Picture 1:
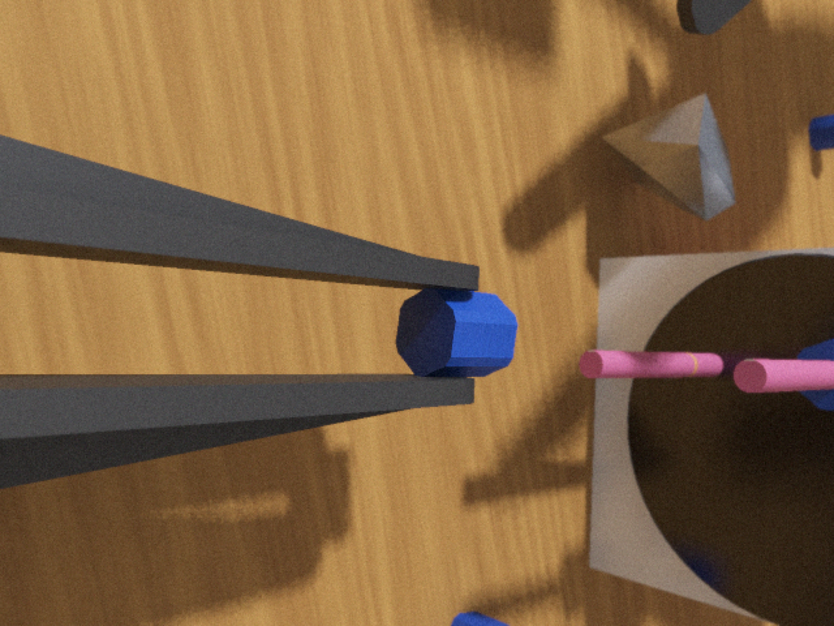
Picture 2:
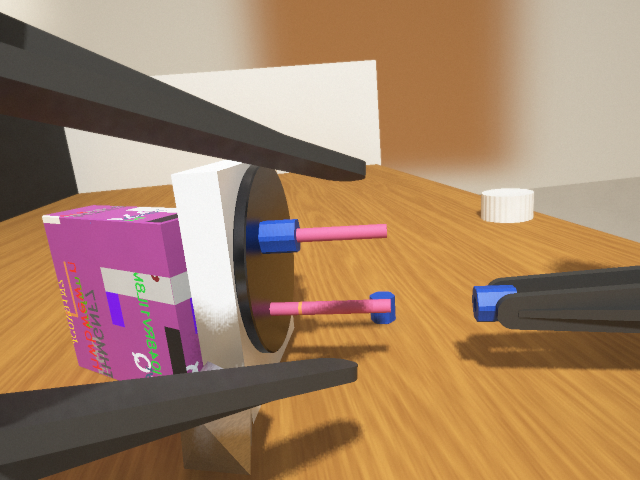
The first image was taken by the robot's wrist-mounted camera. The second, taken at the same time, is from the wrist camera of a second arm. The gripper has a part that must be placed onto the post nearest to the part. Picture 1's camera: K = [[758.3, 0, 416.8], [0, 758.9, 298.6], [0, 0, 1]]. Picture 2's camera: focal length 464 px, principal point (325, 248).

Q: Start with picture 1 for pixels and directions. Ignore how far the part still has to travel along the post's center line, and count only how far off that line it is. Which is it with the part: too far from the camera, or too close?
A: Too close to the camera, 2.0 mm.
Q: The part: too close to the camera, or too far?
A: Too close
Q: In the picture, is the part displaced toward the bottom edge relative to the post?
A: No
